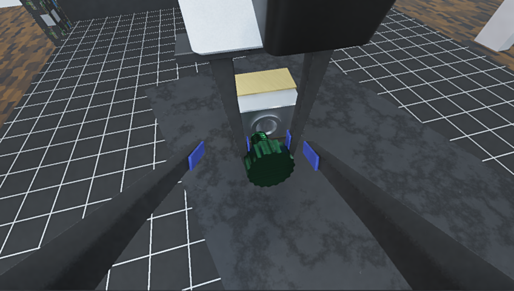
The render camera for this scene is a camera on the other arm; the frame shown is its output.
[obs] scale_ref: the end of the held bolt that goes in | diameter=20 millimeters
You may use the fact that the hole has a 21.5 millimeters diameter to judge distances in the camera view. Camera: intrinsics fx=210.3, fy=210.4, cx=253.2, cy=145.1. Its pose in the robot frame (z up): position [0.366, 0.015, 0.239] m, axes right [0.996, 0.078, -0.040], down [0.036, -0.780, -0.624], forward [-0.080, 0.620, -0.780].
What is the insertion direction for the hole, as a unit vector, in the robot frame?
[-0.25, 0.97, 0.00]
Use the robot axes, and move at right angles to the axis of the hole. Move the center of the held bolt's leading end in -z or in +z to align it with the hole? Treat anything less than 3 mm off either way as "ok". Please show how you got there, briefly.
Move right ≈ 12.0 mm, along [0.95, 0.24, 0.17]
Move away from the camera ≈ 0.3 mm, along [0.16, 0.04, -0.99]
z: 12.0 × 0.17 + 0.3 × -0.99 = 1.7 mm
Final answer: ok
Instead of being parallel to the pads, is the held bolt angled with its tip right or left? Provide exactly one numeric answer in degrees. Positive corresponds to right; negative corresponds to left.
-3
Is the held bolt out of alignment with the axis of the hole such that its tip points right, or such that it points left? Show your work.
Tip at [258, 137]
50 mm back along its center line: [270, 167]
If it were straight, that would be at [267, 174]
The difference has a component of 4.1 px right
At about 1.01 px/mm, that's 4.1 / 1.01 = 4.1 mm
Its rear end leans asin(4.1 / 50) = 5° that way, so its tip points left
Final answer: left
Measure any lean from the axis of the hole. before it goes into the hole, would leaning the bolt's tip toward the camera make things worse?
no
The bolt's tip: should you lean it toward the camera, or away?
toward
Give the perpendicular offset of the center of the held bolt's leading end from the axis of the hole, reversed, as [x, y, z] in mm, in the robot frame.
[11.5, 2.9, 1.7]
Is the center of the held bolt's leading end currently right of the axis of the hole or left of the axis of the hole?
left
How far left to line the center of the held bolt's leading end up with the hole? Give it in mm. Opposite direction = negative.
-12.0
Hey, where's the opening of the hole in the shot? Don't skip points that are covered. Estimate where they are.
[266, 127]
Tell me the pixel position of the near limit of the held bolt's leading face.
[256, 131]
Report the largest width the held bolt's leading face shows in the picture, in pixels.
16 px
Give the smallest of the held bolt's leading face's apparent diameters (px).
12 px
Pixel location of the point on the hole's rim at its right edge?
[275, 125]
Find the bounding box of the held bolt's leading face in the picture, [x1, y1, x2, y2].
[251, 131, 266, 143]
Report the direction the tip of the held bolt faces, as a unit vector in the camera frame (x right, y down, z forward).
[-0.21, -0.62, 0.75]
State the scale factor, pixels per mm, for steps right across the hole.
0.8
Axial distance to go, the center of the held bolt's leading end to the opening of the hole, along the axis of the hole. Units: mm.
11.9 mm
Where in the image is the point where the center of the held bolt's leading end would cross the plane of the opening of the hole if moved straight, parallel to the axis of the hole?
[256, 130]
